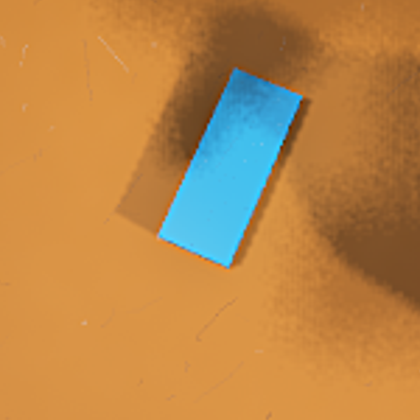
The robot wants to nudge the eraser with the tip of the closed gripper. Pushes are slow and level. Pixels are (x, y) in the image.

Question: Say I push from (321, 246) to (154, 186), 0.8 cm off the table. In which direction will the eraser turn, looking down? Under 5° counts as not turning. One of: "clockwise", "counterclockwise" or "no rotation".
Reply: clockwise
